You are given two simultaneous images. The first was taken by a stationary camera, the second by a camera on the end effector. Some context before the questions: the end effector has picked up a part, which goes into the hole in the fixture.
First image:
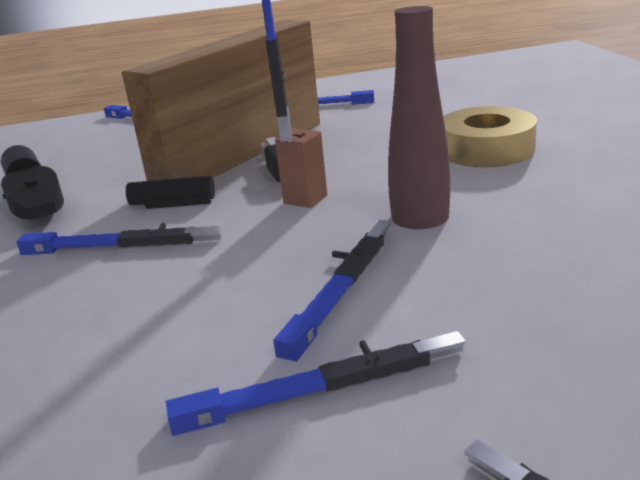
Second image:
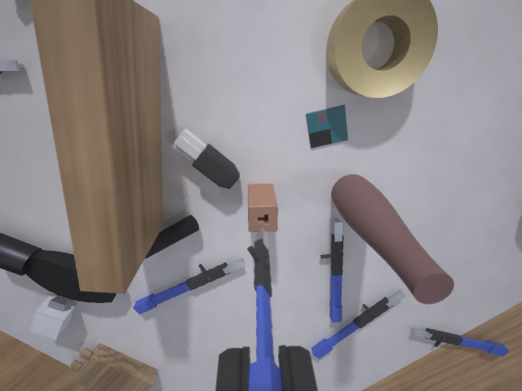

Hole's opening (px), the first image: x=298, y=135
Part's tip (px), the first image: x=286, y=140
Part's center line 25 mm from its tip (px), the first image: x=278, y=85
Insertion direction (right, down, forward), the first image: [0.10, 0.88, 0.46]
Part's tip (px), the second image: x=261, y=232
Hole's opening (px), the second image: x=263, y=219
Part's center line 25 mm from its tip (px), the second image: x=262, y=261
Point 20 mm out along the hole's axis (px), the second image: x=265, y=240
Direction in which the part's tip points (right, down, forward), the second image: [-0.01, -0.39, 0.92]
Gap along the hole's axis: 0.2 mm
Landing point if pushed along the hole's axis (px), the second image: x=261, y=232
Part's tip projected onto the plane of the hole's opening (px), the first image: x=286, y=140
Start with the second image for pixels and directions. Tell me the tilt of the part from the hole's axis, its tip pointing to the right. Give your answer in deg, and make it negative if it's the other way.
+1
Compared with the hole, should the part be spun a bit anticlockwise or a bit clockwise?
clockwise
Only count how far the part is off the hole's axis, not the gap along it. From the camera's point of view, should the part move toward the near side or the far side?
Toward the near side.
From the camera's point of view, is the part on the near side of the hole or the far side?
The far side.
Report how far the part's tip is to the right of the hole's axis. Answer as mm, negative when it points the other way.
-1.7
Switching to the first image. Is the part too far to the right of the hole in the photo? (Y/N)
N
